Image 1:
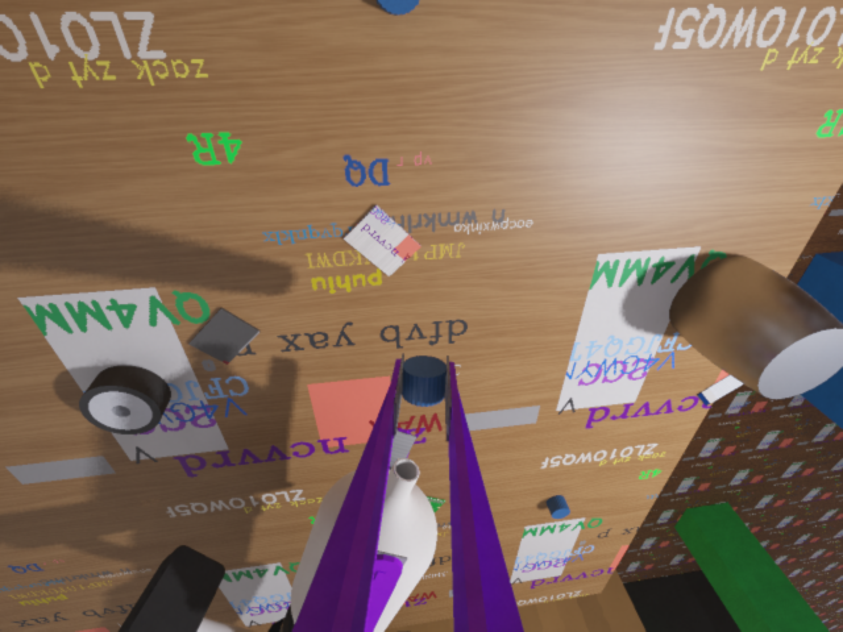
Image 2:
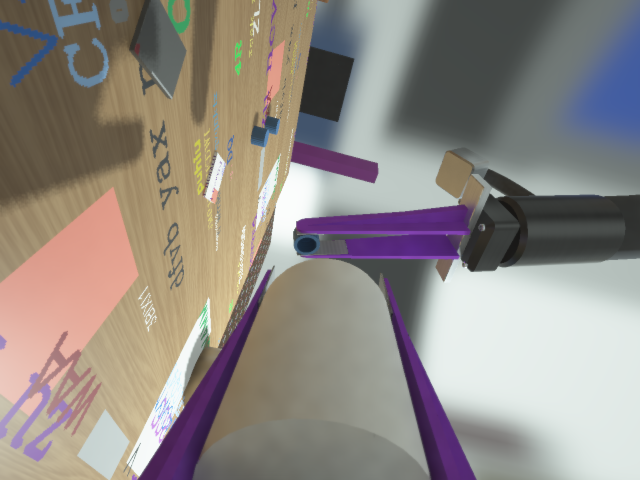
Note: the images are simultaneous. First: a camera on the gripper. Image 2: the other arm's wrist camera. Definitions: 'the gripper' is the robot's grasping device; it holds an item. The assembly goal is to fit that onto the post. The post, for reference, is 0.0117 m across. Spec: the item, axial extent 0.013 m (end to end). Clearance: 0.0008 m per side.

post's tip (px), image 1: (406, 469)
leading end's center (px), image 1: (423, 394)
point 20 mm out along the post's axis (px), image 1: (421, 439)
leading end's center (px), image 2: (306, 245)
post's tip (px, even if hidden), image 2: (327, 272)
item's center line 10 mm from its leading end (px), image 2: (305, 236)
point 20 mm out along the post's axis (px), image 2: (328, 257)
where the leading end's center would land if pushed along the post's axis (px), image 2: (302, 265)
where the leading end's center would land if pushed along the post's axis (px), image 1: (401, 439)

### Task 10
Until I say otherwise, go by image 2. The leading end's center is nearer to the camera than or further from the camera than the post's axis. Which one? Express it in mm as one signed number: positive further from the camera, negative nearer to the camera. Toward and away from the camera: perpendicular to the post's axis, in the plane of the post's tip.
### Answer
-2

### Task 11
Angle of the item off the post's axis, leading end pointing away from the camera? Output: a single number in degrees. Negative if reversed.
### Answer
16

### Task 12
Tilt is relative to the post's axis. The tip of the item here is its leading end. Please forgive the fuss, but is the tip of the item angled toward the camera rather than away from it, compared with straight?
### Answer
No

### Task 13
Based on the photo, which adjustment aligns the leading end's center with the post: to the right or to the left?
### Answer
right

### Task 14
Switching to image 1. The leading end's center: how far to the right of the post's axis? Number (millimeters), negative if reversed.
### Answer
-7

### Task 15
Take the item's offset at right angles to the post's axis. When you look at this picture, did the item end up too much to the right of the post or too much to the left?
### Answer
left
